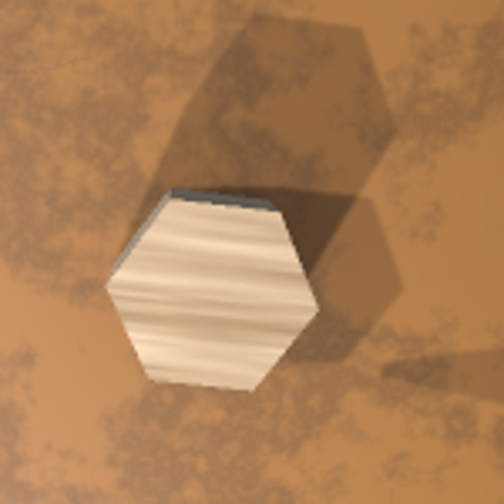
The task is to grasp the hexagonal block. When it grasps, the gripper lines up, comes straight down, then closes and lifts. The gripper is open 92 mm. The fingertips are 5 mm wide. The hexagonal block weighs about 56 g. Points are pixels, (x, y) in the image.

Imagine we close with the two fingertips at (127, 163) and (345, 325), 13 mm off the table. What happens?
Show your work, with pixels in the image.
Way in: clear.
The fingers overlap it by 18 mm from their tips.
Width at the pads: 58 mm
Once gripped, the pads press on it head-on.
Weight: about 56 g
Center of mass: (210, 286), 16 mm horizontally from the middle of where it's gripped
The pads can hold that.
Answer: It's held firmly, and lifts cleanly.
